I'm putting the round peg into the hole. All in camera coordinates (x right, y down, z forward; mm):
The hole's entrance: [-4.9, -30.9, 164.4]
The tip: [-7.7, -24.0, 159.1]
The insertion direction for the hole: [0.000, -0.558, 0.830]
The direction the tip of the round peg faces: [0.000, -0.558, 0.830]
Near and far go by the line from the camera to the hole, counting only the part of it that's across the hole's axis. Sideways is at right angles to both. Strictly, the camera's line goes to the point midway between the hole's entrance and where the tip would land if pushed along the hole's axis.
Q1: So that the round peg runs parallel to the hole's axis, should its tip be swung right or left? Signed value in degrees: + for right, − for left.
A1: 0
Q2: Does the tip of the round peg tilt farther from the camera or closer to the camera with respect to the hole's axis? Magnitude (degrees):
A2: 0°
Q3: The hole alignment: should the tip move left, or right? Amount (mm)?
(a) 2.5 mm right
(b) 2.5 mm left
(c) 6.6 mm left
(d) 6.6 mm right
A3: a
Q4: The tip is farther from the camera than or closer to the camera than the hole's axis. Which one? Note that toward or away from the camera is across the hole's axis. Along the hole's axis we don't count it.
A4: farther
